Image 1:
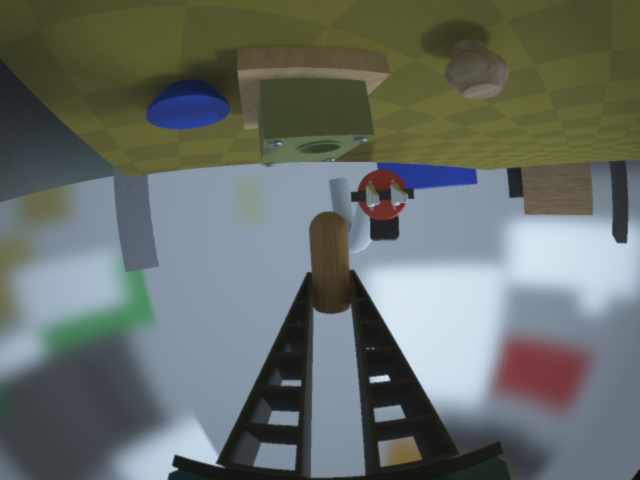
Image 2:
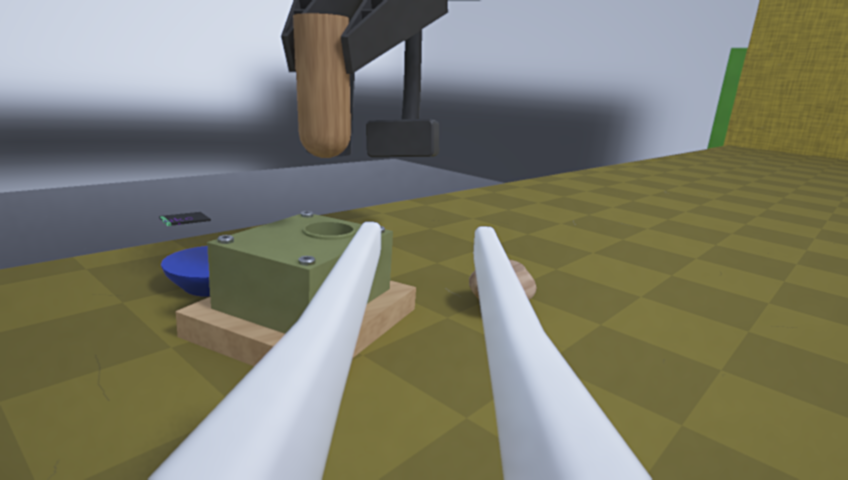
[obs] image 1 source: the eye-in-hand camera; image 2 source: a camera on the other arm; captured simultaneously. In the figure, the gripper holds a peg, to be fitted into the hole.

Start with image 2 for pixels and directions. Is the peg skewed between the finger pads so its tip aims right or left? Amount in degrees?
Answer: 0 degrees

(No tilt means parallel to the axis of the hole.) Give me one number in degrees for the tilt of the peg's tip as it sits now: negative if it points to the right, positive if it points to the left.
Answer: -3°

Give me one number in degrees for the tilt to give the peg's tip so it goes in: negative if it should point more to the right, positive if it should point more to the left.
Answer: +3°

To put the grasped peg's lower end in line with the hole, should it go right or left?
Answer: right

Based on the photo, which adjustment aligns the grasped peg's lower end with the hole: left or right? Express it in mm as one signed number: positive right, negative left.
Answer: 2.2

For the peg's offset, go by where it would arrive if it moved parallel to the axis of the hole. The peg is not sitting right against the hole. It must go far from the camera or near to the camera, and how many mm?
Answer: Far from the camera, by 6.3 mm.

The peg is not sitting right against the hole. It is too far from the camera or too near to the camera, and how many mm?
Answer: Too near to the camera, by 6.3 mm.

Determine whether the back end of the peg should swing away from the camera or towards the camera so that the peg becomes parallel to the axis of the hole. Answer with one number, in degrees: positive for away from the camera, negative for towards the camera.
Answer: -1
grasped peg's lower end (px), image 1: [327, 211]
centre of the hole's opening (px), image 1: [320, 149]
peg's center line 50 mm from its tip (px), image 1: [331, 292]
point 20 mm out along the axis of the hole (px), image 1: [324, 183]
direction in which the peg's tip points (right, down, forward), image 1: [-0.06, -0.99, -0.10]
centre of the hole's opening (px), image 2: [329, 228]
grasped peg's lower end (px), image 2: [325, 157]
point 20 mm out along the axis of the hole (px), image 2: [330, 188]
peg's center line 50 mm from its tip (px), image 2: [321, 40]
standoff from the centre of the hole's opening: 35.9 mm
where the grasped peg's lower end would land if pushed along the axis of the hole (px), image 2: [324, 232]
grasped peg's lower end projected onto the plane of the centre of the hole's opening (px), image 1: [320, 151]

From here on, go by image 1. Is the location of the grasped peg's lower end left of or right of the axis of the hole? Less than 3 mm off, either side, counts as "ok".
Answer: ok
